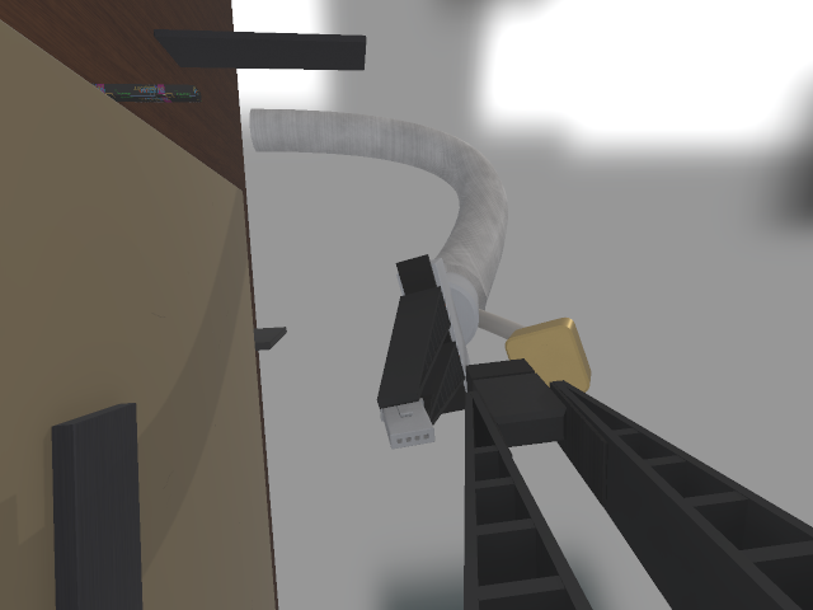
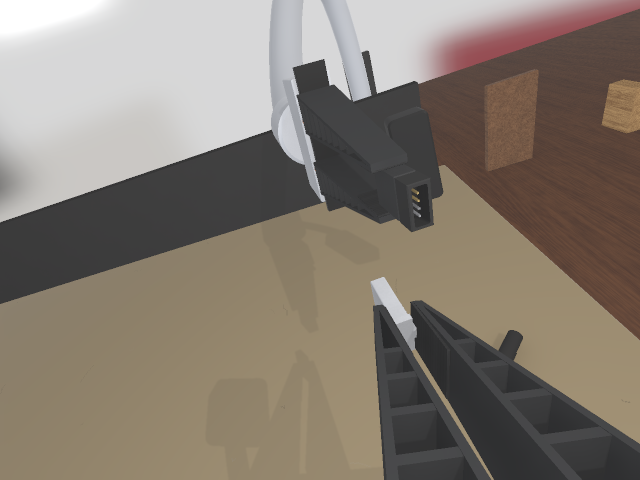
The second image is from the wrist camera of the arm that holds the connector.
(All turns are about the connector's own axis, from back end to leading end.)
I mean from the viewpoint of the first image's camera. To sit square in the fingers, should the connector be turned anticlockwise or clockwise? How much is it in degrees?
Anticlockwise, 11°
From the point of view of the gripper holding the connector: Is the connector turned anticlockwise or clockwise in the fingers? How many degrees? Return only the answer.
Anticlockwise, 11°
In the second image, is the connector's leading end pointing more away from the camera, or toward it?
Away
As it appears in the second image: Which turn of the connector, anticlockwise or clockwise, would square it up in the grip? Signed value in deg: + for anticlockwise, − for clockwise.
-11
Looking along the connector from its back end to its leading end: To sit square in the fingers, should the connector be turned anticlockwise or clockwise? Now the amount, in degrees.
Clockwise, 11°
